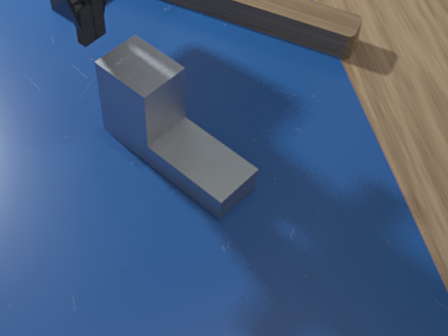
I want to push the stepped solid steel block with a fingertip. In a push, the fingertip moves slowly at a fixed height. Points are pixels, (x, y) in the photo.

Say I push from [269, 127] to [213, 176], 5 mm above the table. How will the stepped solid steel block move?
It slides, and turns clockwise by about 25° (seen from above).
